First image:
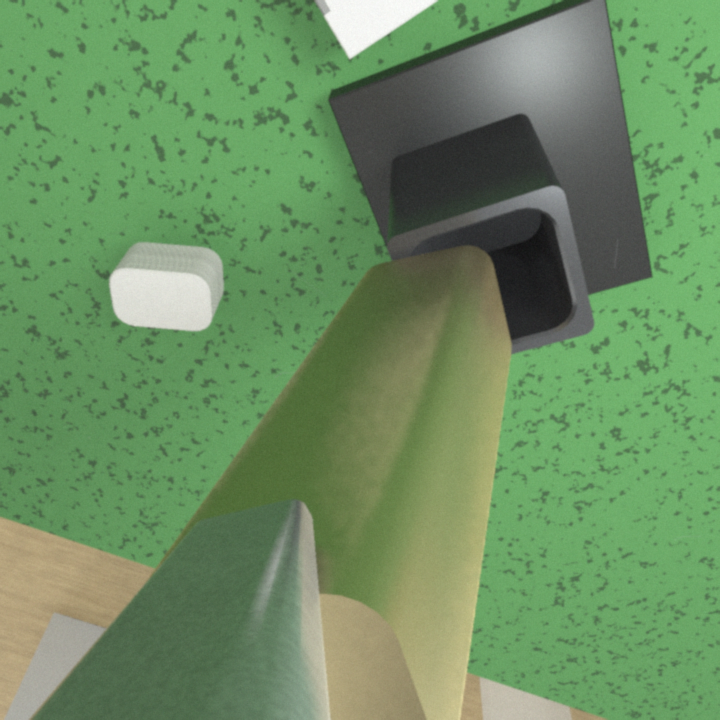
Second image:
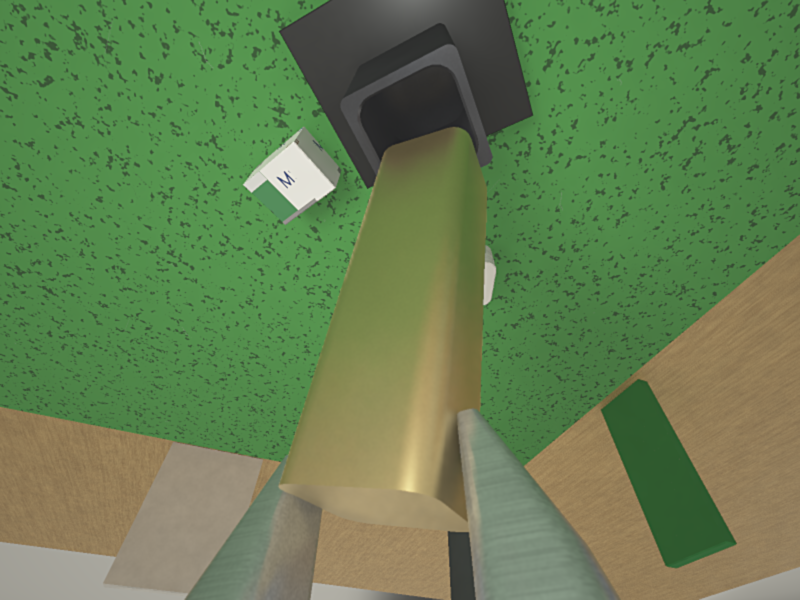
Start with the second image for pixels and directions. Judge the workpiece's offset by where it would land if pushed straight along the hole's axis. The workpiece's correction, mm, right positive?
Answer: -5.8 mm
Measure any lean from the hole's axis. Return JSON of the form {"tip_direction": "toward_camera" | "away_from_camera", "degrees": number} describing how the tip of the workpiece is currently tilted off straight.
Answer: {"tip_direction": "toward_camera", "degrees": 11.1}
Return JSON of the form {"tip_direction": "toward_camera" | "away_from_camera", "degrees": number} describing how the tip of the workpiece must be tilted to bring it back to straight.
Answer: {"tip_direction": "away_from_camera", "degrees": 11.1}
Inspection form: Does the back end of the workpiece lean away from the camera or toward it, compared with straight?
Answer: The back end leans 11.1° away from the camera.
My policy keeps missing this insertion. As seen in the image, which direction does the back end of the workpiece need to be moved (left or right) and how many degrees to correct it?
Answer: Right, 8.8 degrees
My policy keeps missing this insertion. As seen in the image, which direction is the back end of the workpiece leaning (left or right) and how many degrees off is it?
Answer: Left, 8.8 degrees
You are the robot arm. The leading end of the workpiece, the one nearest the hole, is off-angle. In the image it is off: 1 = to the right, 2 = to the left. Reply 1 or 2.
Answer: 1
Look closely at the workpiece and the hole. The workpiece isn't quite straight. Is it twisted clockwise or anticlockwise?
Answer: clockwise
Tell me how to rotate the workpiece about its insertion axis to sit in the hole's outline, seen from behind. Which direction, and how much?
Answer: Counterclockwise, 2.6 degrees
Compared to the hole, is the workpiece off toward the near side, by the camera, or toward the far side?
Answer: Toward the far side, 16.8 mm.
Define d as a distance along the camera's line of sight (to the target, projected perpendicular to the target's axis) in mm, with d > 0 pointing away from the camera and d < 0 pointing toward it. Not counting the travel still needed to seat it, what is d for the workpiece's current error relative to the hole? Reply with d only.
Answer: 16.8
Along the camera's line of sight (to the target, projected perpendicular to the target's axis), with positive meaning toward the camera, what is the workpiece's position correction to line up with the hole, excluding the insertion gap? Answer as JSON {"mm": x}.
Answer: {"mm": 16.8}
